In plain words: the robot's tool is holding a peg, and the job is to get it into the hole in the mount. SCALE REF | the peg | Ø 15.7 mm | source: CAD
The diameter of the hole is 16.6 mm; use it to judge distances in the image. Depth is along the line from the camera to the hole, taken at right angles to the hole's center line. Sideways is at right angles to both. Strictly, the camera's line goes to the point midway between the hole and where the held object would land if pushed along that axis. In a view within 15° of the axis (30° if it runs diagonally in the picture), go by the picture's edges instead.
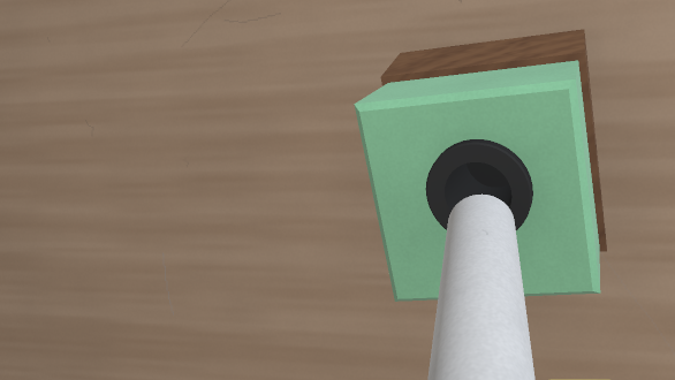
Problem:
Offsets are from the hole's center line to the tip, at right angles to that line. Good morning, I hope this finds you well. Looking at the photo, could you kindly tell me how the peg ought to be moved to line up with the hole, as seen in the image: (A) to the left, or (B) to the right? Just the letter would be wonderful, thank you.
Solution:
A
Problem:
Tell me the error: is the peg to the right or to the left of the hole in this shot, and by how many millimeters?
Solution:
To the right, 3.5 millimeters
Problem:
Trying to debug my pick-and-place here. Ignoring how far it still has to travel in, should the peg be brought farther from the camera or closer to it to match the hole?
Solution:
Closer
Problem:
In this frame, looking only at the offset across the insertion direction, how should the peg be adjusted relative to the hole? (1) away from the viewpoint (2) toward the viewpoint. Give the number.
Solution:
2
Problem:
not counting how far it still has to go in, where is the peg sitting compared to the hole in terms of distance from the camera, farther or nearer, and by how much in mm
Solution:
farther, 4.4 mm
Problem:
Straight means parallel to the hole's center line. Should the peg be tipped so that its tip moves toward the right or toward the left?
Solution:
Its tip should move toward the right.
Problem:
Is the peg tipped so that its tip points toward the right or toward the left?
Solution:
Its tip points toward the left.
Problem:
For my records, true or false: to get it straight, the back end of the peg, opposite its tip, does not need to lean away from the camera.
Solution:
False
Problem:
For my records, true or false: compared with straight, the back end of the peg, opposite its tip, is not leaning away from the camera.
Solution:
True
